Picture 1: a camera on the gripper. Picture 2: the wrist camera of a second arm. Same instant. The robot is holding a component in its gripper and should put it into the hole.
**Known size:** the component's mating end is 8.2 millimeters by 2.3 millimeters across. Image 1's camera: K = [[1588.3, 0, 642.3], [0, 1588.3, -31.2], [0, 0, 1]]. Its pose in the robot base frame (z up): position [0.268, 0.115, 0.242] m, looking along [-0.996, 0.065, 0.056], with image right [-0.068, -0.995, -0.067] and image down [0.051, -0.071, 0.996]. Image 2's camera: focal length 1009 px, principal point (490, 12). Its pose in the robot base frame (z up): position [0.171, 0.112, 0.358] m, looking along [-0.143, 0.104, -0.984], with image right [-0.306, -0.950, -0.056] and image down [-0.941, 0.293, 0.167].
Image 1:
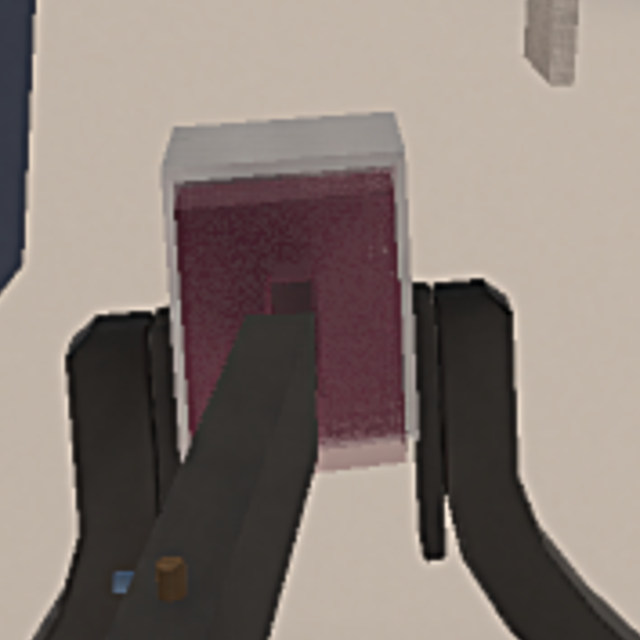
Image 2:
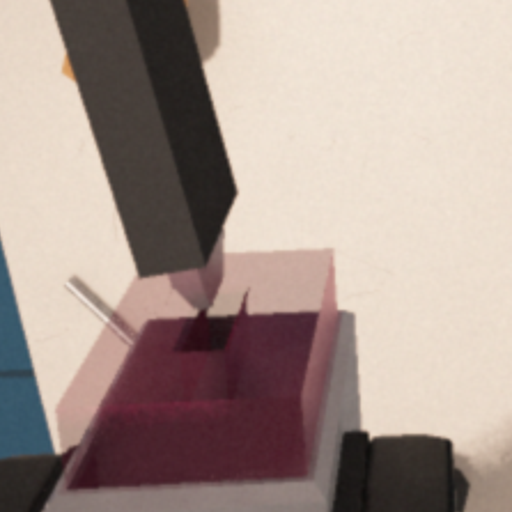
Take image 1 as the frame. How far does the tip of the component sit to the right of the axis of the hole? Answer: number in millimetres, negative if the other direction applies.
0.0

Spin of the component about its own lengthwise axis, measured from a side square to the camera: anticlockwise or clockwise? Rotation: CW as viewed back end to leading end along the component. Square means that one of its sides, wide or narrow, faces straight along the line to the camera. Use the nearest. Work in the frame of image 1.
Anticlockwise

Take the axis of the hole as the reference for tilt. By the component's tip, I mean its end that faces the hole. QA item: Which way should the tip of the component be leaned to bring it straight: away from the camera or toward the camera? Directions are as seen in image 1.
The tip should be leaned 4.3° away from the camera.

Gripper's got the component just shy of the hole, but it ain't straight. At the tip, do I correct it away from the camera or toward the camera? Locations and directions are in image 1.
Away

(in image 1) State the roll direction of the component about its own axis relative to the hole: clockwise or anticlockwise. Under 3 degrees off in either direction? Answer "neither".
neither

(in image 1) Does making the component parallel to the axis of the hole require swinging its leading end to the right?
No
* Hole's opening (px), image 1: (293, 339)
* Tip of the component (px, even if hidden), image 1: (293, 353)
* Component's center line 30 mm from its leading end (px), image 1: (220, 568)
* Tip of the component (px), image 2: (210, 293)
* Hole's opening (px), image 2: (213, 316)
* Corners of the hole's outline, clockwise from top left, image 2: (205, 289), (245, 287), (223, 347), (178, 349)
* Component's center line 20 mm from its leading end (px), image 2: (142, 68)
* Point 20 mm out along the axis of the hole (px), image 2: (191, 84)
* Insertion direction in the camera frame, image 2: [0.02, 0.97, 0.23]
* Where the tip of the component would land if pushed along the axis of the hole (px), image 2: (213, 318)
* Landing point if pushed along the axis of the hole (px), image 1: (293, 343)
